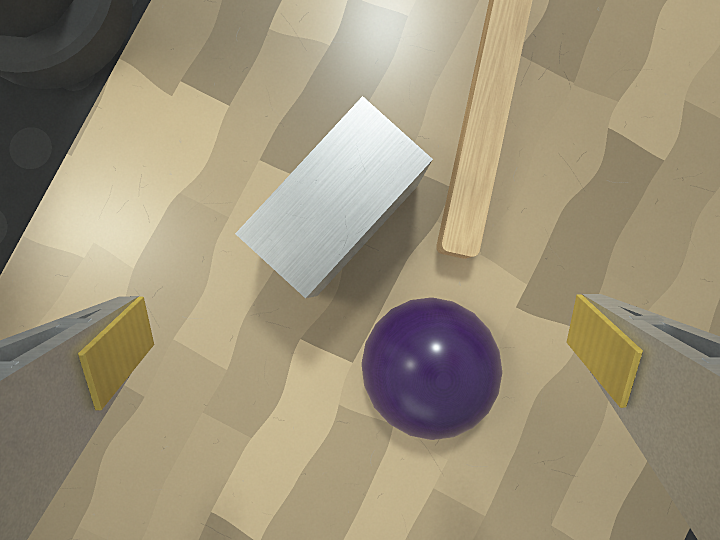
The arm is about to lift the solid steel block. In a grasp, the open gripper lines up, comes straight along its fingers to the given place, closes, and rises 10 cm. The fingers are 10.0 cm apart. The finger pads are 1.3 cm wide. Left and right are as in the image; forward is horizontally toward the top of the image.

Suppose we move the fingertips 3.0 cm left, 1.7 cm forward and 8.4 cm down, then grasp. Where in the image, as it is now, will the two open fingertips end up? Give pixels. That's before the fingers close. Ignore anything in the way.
(175, 267) and (405, 266)

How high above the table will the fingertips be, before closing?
3.4 cm

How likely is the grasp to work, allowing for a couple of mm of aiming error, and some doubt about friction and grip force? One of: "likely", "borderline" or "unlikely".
unlikely

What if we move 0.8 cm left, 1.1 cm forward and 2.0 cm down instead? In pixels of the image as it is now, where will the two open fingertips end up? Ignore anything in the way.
(158, 277) and (508, 275)

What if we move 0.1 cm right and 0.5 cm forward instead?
(152, 300) and (572, 297)
